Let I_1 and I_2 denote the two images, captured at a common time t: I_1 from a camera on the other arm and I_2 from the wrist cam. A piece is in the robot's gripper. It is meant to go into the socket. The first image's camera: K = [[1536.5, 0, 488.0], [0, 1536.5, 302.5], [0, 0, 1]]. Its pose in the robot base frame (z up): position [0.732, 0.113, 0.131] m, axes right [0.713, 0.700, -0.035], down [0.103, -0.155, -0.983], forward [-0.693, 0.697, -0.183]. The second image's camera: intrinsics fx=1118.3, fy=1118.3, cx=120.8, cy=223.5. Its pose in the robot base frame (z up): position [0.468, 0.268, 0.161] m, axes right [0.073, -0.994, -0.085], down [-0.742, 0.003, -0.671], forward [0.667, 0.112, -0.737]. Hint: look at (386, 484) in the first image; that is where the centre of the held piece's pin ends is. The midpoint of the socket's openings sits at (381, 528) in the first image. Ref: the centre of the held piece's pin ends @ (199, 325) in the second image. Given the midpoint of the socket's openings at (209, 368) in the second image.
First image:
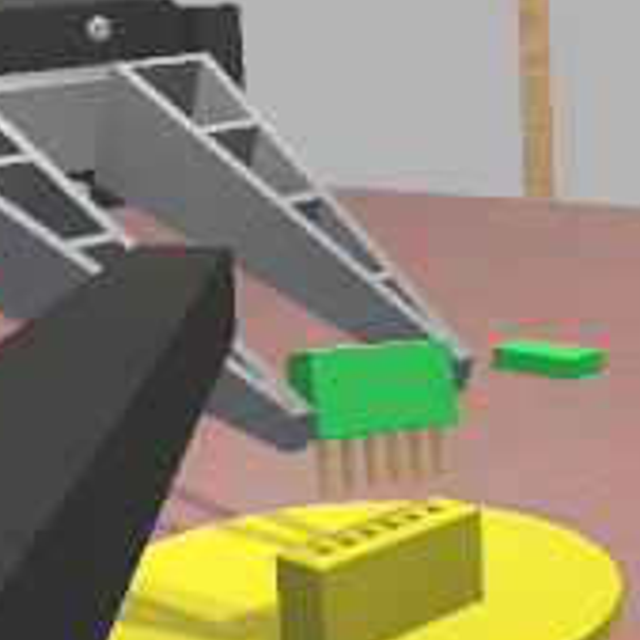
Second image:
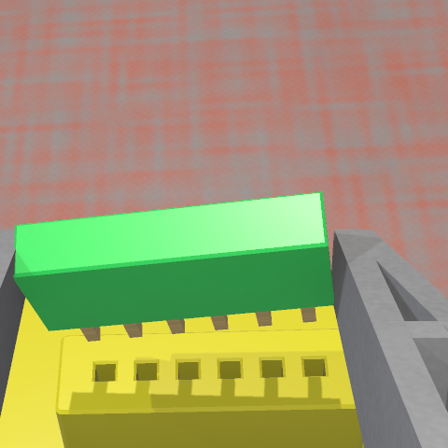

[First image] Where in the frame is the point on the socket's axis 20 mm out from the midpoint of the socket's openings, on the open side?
(375, 411)

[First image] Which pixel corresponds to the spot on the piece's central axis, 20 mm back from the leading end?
(372, 364)

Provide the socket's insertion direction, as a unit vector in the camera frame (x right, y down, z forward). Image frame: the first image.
[0.04, 0.98, 0.18]

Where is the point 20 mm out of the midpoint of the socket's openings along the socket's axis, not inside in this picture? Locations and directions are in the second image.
(204, 262)

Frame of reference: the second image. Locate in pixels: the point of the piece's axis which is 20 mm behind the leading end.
(170, 248)

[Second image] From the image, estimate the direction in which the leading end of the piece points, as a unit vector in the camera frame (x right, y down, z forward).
[0.21, 0.47, 0.86]

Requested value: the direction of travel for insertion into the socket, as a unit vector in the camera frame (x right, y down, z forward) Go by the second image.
[0.08, 0.67, 0.74]

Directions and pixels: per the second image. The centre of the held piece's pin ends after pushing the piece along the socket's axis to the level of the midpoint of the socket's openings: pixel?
(201, 363)

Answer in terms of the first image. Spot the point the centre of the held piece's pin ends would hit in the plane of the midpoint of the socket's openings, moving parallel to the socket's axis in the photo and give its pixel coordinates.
(388, 528)

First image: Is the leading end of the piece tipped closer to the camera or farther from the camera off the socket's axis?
Closer

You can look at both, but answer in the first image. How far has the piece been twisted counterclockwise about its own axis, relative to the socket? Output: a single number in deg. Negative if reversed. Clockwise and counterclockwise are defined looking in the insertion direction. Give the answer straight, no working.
0

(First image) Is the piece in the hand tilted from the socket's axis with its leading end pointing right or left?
Right

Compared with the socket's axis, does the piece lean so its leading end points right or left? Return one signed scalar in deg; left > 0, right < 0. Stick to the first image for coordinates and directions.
-4

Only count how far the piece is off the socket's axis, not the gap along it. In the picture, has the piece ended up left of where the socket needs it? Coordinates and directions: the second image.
Yes

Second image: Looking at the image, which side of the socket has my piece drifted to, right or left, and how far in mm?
Left, 0.8 mm
